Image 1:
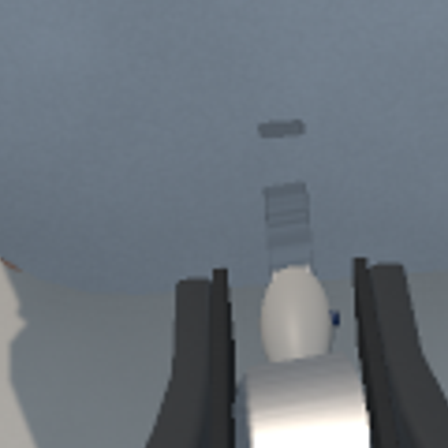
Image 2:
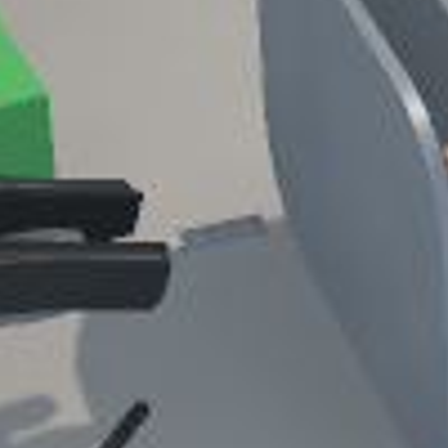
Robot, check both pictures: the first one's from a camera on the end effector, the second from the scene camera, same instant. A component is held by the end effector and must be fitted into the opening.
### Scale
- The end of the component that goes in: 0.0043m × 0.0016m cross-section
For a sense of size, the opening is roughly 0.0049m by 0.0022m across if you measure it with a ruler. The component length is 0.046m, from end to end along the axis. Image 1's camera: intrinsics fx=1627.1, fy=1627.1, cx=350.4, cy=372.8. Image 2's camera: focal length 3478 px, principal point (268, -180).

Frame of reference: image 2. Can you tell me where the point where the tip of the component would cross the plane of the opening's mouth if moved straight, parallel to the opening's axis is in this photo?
(338, 205)

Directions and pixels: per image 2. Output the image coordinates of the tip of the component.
(263, 223)

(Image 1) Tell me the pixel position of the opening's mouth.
(281, 129)

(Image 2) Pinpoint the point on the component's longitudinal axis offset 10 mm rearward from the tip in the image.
(199, 238)

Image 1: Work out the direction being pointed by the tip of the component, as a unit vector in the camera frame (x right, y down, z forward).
[-0.08, -0.72, 0.69]

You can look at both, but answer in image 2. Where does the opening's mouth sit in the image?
(339, 215)

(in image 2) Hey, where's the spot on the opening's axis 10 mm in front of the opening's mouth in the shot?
(275, 230)

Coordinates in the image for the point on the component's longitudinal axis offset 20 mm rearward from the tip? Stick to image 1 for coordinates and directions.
(296, 327)

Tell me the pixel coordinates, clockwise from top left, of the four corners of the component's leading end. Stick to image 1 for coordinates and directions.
(263, 187), (304, 179), (307, 191), (265, 198)

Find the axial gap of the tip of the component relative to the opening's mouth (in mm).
11.8

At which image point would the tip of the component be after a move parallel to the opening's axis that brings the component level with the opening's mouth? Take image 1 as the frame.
(279, 116)

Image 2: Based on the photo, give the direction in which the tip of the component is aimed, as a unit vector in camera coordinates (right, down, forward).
[0.95, -0.18, 0.26]

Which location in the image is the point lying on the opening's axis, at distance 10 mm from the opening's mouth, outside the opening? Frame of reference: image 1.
(286, 190)

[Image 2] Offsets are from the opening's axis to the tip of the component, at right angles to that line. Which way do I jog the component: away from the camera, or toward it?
away

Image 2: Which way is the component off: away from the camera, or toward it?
toward

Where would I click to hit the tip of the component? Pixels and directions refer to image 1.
(285, 189)
